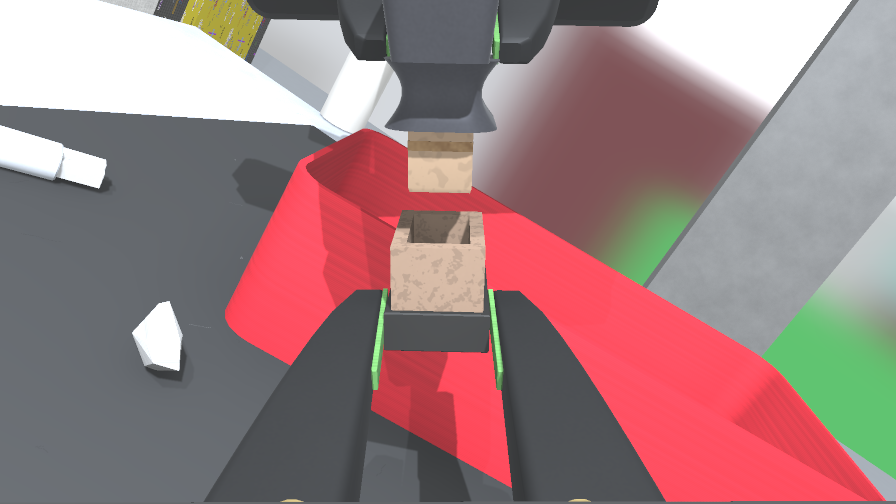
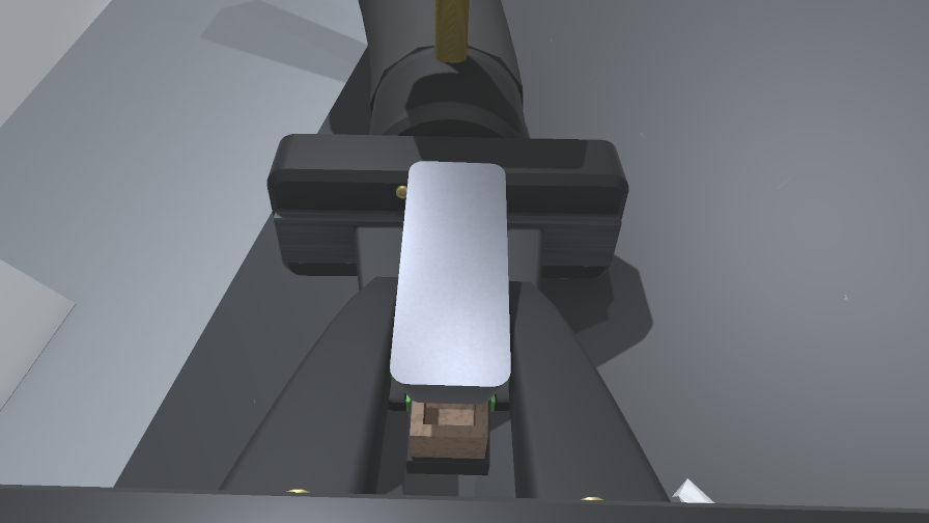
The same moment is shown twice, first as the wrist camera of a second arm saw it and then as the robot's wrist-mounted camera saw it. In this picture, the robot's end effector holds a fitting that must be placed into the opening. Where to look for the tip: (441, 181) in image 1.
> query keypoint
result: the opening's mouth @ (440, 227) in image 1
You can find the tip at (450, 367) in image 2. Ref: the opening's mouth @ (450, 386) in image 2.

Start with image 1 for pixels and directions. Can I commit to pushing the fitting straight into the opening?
Yes. It's lined up and straight, so guide it straight in.
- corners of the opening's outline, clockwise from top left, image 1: (413, 213), (469, 215), (470, 244), (406, 242)
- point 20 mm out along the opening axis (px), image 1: (441, 142)
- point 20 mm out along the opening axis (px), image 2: (451, 350)
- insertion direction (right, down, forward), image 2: [-0.04, 0.61, 0.79]
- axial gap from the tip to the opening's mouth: 11.2 mm
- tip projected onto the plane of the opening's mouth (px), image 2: (450, 386)
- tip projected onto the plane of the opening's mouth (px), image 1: (440, 228)

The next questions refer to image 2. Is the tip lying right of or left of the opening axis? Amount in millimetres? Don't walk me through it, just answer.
0.1 mm left
